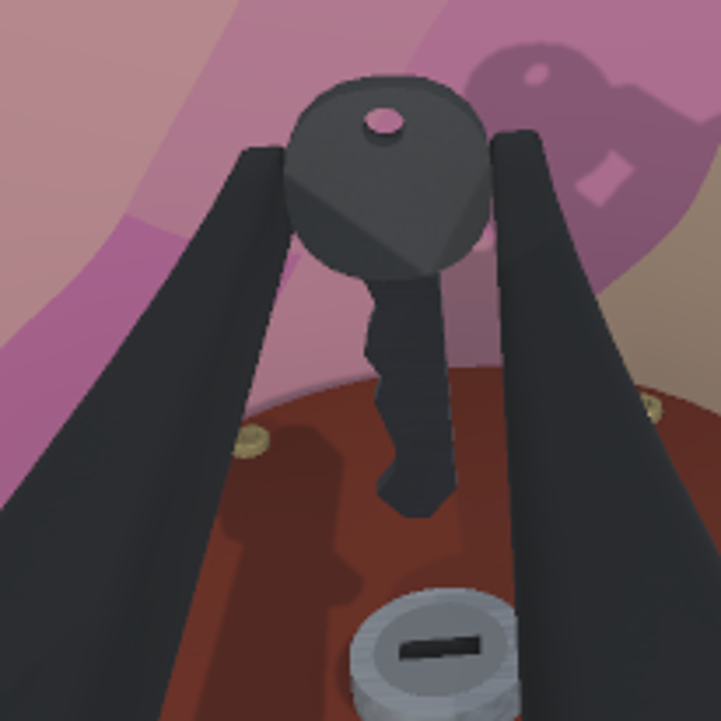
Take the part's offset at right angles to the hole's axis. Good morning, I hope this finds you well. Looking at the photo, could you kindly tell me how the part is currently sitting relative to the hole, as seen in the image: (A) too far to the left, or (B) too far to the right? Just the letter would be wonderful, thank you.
A
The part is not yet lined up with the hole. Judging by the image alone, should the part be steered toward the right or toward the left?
Toward the right
